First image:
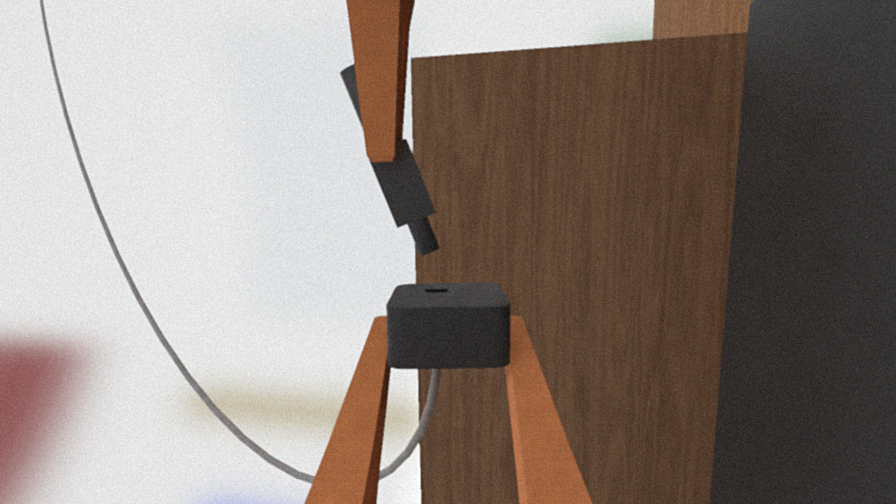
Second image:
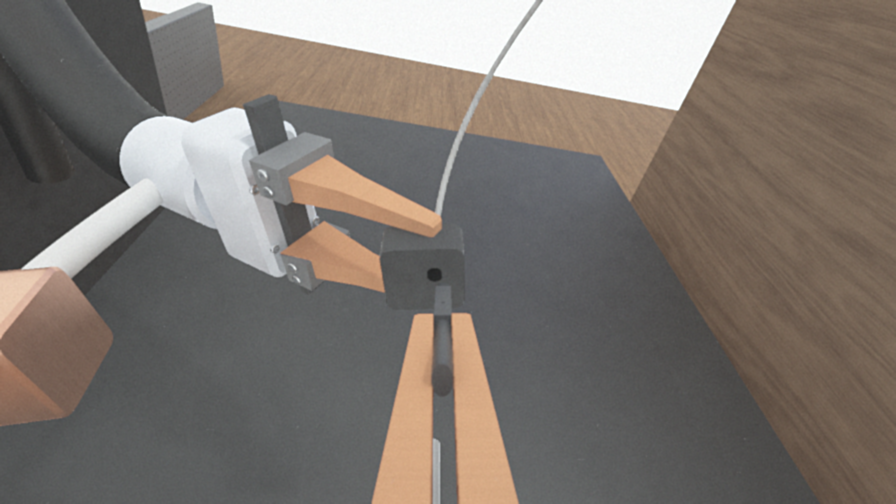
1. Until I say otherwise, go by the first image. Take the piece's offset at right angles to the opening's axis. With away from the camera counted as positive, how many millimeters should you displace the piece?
-3.5 mm

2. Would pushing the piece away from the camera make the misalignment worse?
Yes

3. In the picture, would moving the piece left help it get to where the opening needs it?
No

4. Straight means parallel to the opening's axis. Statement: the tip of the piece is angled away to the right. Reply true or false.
true
